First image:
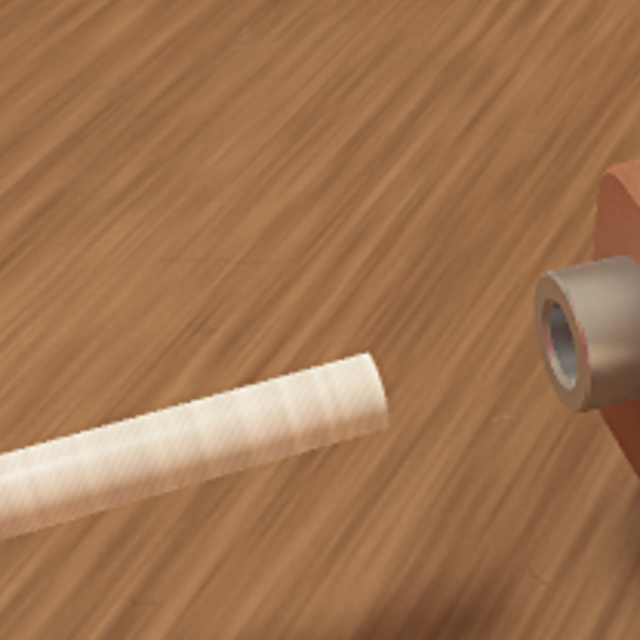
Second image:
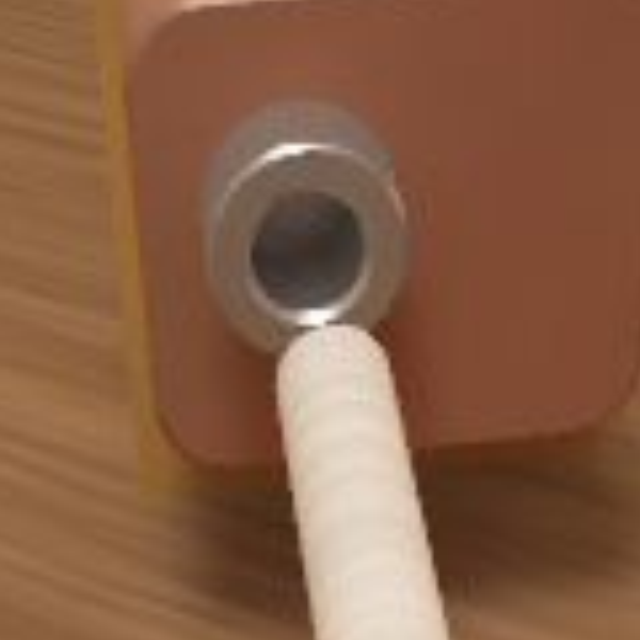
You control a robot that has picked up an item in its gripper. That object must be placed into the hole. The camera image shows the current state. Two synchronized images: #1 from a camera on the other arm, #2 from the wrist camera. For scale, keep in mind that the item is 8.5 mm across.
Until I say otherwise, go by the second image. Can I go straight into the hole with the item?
No. Tilt the item's back end 4° closer to the camera, pivoting on its tip. Move the item 0.7 mm closer to the camera. Then push it straight in.
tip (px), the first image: (377, 390)
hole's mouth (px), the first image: (559, 343)
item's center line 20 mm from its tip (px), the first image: (198, 441)
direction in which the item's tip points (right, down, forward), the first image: [0.94, -0.26, 0.23]
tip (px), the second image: (332, 382)
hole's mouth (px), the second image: (308, 256)
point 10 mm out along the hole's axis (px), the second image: (319, 308)
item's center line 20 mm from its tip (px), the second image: (360, 527)
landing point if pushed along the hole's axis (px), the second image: (308, 265)
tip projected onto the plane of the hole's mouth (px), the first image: (558, 347)
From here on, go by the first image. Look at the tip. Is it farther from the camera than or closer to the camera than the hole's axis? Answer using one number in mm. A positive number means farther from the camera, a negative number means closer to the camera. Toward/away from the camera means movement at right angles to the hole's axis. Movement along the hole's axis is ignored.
+0.5
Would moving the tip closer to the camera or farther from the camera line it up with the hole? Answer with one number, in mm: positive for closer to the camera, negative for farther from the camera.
+0.5
